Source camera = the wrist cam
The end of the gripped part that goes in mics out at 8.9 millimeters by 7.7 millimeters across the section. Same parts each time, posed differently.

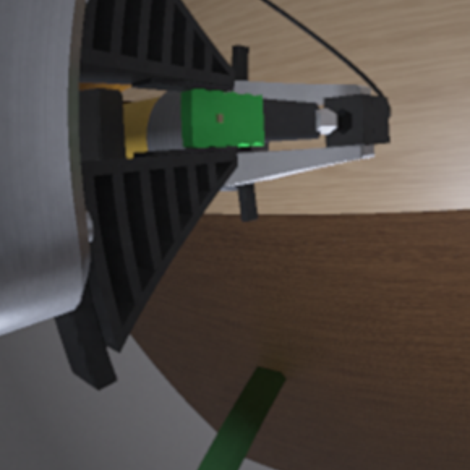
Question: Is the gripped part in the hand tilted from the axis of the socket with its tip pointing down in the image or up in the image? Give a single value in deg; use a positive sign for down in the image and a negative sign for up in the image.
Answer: 0

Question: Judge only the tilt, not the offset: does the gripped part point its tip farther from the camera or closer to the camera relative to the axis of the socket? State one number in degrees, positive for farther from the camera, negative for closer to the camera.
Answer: 0
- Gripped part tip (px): (328, 121)
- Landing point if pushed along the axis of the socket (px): (342, 121)

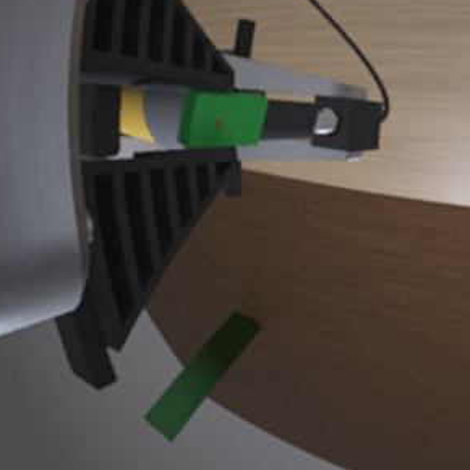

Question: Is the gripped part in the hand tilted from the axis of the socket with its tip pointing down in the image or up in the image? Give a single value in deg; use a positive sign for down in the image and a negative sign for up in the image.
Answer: 0

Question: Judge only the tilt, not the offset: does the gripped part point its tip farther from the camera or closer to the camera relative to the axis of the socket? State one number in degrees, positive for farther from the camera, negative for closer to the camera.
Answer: 2
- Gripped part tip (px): (328, 121)
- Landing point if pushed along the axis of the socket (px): (333, 121)

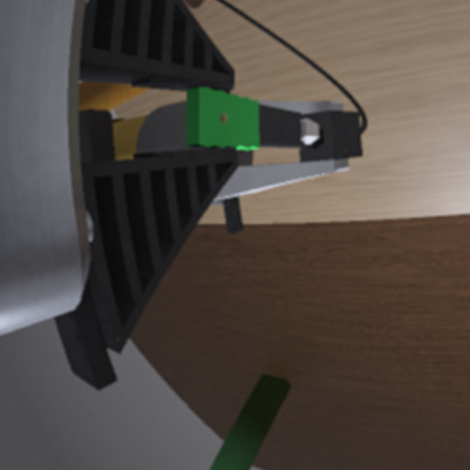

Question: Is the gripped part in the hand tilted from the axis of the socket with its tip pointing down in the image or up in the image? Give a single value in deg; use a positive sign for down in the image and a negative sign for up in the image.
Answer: 3

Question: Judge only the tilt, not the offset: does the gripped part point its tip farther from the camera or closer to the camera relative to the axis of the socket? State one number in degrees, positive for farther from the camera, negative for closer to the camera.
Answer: 9
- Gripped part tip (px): (309, 131)
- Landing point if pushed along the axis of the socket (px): (327, 131)

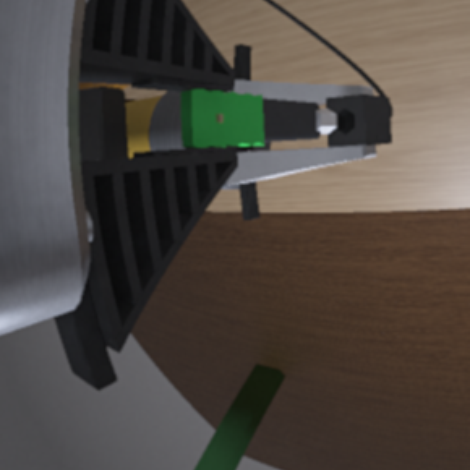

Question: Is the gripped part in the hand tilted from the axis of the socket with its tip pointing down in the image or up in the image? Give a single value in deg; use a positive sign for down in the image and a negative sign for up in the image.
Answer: 0

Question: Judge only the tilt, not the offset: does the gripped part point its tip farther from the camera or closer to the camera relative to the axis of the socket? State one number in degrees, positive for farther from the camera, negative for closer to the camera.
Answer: 0
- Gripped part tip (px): (328, 121)
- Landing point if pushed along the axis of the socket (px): (344, 121)

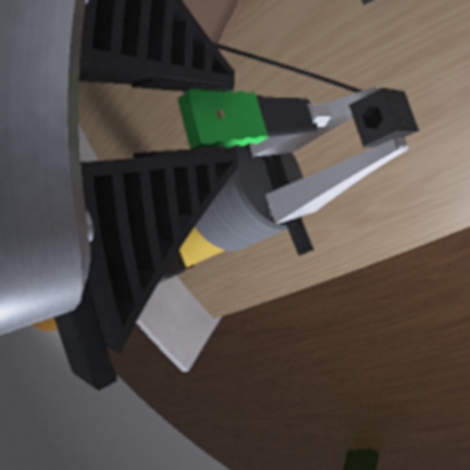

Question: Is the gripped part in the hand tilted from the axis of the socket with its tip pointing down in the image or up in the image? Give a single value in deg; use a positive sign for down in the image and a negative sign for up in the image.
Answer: -2

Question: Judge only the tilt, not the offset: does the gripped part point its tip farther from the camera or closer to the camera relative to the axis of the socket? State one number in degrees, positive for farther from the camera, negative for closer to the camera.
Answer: 3
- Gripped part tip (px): (321, 114)
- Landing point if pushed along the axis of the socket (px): (356, 116)

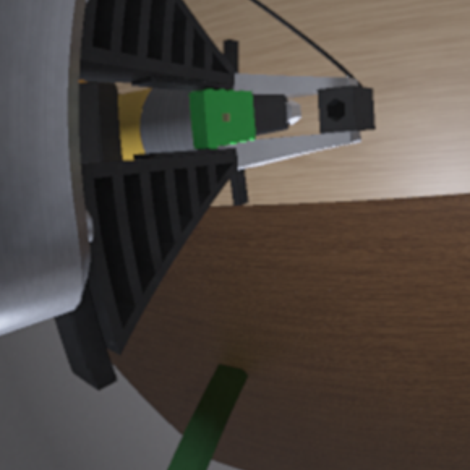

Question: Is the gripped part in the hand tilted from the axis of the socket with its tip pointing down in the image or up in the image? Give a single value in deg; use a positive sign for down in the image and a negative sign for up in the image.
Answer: -2

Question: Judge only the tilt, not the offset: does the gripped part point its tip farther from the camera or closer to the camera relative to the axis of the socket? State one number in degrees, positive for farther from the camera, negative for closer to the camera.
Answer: 11
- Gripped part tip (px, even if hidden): (292, 111)
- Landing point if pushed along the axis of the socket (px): (325, 112)

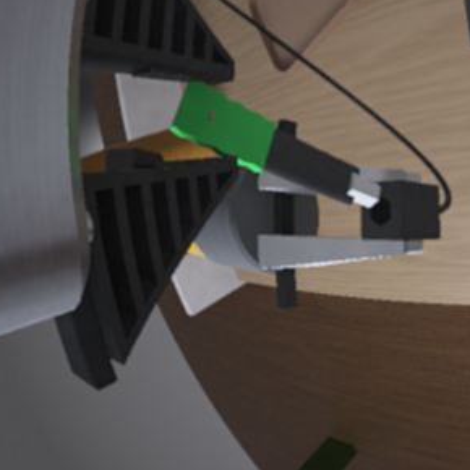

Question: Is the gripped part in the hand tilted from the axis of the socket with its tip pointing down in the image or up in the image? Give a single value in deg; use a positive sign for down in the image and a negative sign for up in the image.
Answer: 13

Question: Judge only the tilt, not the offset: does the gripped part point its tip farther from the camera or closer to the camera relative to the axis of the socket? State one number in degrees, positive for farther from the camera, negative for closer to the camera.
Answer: -15
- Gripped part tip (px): (372, 194)
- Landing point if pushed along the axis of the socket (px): (380, 195)

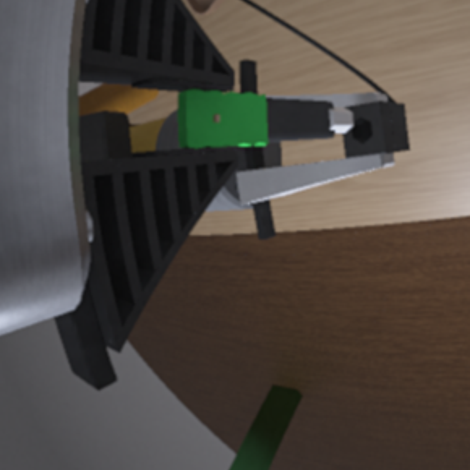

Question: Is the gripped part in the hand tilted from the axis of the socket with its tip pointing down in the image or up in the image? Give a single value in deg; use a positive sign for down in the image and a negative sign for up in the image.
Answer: 0

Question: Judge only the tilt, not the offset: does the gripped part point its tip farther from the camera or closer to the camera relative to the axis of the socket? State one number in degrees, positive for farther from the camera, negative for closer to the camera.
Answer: -8
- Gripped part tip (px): (344, 119)
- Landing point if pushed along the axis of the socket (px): (358, 120)
